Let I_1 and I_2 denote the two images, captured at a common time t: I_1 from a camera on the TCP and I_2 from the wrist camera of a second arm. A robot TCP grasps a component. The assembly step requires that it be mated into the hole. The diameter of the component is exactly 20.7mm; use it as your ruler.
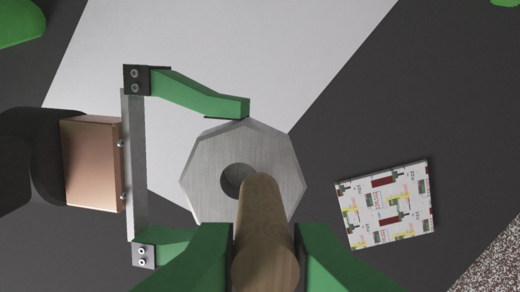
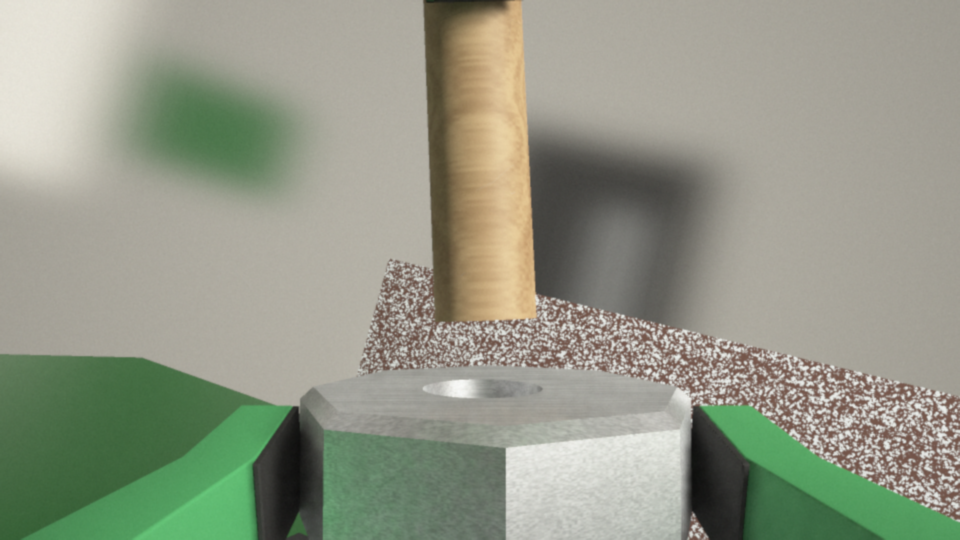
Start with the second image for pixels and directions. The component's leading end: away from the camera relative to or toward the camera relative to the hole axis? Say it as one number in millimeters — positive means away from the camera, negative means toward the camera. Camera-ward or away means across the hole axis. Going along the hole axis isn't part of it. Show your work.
The second image: tip at [485, 319], hole at [482, 387]
The first image: tip at [259, 191], hole at [239, 181]
Let g be the gap along the axis, d the offset away from the second image's camera, and s the offset to the right in the second image
s ≈ 0.6 mm
In the second image it looks 13.6 mm out along the axis: 0.99 g + 0.15 d = 13.6
In the first image it looks 11.3 mm across the axis (right is positive): 0.99 d + 0.15 s = 11.3
Solving: g = 12.0 mm, d = 11.3 mm
=> +11.3
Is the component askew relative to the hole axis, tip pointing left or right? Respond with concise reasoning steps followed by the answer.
Tip at [485, 319]
50 mm back along its center line: [475, 80]
If it were straight, that would be at [485, 77]
The difference has a component of 9.9 px left
At about 4.8 px/mm, that's 9.9 / 4.8 = 2.1 mm
Its rear end leans asin(2.1 / 50) = 2° that way, so its tip points right
=> Right
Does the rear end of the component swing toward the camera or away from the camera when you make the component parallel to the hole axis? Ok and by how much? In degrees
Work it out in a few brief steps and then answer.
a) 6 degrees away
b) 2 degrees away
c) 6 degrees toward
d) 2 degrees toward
If it were straight, the component would be seen about 87° from end-on
It's seen about 89° from end-on
Its rear end leans 89 - 87 = 2° away from the camera, so its tip points toward the camera
=> d
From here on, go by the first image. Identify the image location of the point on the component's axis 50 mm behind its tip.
[262, 233]
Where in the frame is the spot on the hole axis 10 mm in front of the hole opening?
[238, 187]
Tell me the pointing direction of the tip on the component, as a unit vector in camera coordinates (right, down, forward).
[-0.01, -0.18, 0.98]
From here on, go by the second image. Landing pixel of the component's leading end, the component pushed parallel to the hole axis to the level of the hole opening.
[485, 379]
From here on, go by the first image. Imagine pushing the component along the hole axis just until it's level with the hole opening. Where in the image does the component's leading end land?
[259, 183]
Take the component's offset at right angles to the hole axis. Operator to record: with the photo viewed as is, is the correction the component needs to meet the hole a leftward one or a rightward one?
Leftward
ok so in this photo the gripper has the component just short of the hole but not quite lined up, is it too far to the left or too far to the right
too far to the right
